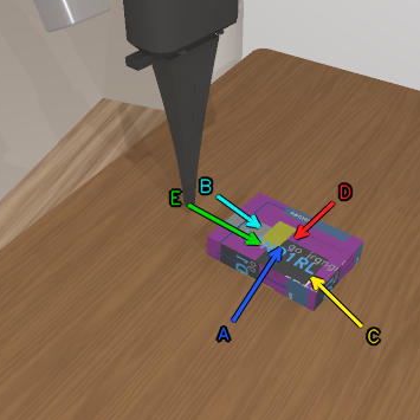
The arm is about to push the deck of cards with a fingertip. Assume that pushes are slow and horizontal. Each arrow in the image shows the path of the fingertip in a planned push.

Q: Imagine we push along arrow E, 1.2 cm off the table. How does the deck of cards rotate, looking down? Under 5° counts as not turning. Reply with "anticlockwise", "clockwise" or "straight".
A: anticlockwise
